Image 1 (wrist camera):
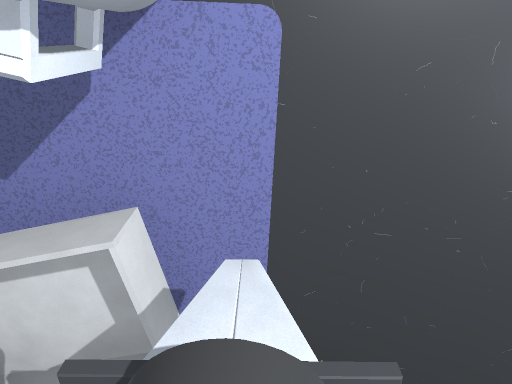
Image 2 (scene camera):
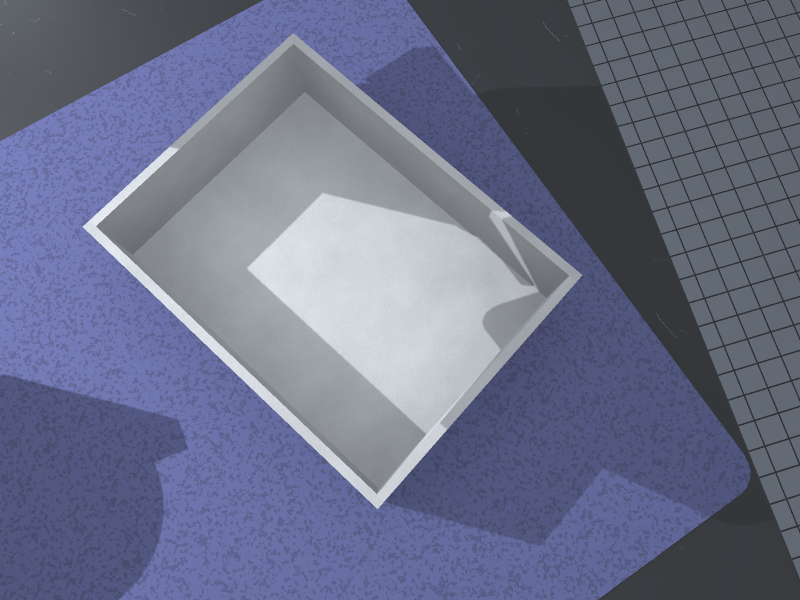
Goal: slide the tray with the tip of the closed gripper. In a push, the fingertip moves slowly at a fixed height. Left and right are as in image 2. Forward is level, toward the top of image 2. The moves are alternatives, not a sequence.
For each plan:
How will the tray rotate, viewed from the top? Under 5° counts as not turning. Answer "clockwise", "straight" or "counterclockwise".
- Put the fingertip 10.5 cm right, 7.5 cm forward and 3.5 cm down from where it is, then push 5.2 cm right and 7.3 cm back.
clockwise
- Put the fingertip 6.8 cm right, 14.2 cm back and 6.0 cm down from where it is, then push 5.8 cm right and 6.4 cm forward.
clockwise
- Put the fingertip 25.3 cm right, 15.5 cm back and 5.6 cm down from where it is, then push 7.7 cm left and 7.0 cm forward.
straight
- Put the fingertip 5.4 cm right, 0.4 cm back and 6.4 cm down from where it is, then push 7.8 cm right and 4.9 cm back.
straight
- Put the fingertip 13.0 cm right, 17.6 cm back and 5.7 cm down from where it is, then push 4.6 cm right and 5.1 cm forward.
counterclockwise
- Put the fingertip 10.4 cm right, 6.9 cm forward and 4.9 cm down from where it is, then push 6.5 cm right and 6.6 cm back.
clockwise
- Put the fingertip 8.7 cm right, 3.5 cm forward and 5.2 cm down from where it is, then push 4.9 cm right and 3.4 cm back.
clockwise
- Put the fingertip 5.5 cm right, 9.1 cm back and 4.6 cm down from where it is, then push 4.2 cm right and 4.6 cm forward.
clockwise
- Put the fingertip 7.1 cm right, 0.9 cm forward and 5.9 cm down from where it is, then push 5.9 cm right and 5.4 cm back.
straight
